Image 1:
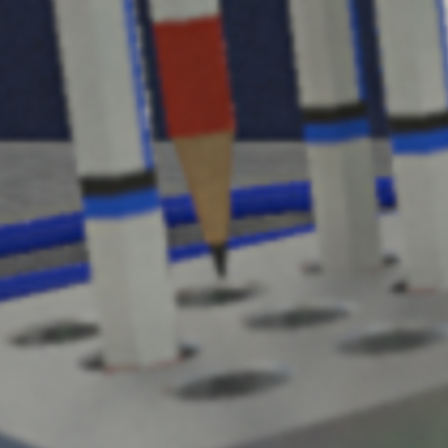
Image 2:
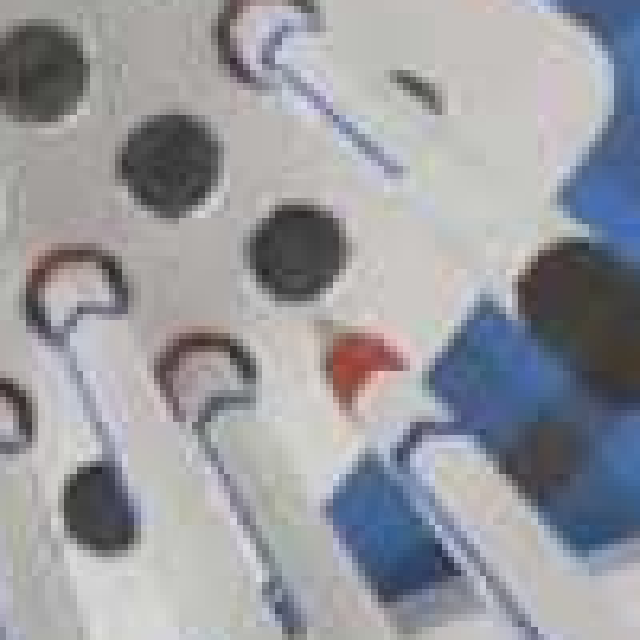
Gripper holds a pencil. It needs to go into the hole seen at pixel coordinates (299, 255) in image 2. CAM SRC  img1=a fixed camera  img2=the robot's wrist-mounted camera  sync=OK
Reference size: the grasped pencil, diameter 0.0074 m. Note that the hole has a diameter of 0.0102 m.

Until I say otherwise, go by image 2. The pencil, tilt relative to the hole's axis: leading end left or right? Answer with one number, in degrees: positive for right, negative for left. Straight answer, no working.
-1
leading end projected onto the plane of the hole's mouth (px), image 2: (319, 320)

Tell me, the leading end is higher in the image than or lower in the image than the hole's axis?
lower
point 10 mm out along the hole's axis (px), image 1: (201, 194)
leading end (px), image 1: (222, 277)
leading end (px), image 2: (319, 320)
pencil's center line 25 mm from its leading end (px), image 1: (188, 32)
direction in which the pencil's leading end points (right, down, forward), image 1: [0.11, 0.98, 0.17]
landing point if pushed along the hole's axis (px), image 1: (222, 278)

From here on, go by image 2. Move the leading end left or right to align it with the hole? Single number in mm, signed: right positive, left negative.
-3
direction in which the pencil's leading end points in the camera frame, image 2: [-0.02, -0.29, 0.96]
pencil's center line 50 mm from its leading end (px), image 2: (463, 497)
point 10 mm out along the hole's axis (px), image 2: (321, 283)
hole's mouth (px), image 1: (214, 294)
